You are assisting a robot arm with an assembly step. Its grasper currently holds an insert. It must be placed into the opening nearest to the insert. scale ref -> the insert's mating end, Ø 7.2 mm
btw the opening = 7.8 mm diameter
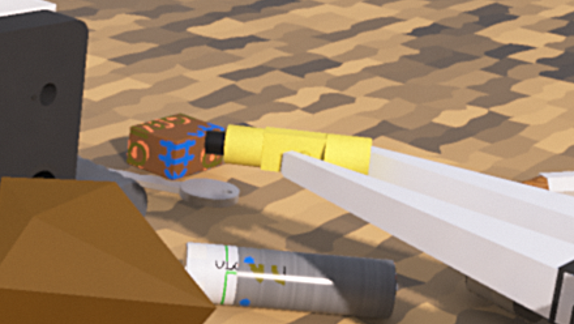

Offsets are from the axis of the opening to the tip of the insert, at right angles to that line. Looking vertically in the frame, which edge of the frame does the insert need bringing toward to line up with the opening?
The bottom edge

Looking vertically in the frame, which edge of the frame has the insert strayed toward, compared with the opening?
The top edge

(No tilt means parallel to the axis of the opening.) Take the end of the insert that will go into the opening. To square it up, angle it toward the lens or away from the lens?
Away from the lens

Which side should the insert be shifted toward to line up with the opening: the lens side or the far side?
the far side

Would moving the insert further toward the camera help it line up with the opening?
No

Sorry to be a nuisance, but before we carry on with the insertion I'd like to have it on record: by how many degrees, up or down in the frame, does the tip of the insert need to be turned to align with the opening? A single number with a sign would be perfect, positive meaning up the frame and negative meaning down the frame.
+14°

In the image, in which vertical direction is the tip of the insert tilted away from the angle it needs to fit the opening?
Down

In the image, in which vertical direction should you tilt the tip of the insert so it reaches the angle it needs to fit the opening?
Up
